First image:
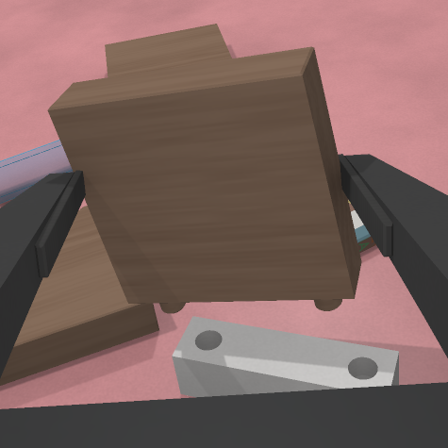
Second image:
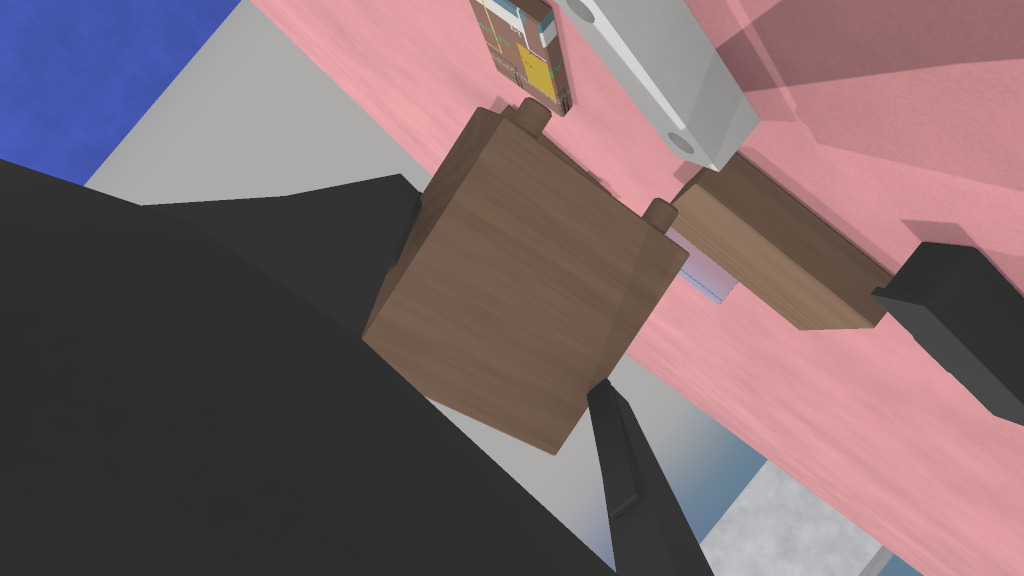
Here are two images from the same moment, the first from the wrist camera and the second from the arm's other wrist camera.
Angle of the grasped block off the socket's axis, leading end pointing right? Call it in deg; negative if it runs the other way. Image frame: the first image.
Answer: 8

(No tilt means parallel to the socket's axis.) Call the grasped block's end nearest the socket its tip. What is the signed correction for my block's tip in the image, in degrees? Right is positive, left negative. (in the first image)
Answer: -8°

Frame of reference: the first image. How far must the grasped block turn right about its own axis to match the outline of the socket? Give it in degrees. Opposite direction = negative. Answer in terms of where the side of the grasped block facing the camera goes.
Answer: -5

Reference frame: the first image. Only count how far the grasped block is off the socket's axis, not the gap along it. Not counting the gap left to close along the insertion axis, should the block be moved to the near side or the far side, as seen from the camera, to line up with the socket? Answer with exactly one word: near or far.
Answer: near

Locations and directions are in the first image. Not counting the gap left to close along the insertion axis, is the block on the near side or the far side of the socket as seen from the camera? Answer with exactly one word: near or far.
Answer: far

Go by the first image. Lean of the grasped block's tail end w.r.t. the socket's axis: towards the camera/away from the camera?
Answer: Away

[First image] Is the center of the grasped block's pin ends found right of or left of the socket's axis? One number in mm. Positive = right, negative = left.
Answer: -6.3

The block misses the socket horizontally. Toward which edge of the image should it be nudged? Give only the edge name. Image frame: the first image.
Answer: right

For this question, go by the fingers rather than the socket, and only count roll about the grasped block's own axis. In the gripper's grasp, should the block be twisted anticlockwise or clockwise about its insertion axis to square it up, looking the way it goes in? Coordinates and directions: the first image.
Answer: Anticlockwise

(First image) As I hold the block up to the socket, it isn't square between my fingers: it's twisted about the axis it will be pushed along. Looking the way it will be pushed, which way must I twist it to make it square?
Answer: Counterclockwise
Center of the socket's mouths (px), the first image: (282, 353)
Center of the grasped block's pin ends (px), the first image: (248, 305)
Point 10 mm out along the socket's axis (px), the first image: (279, 322)
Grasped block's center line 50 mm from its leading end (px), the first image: (185, 110)
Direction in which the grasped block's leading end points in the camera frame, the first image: [0.27, 0.84, 0.47]
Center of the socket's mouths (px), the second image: (634, 81)
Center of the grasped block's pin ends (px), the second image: (608, 157)
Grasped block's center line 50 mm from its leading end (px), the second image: (468, 370)
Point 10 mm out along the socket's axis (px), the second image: (600, 121)
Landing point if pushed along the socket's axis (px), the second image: (650, 105)
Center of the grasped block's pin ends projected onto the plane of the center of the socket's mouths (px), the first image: (254, 346)
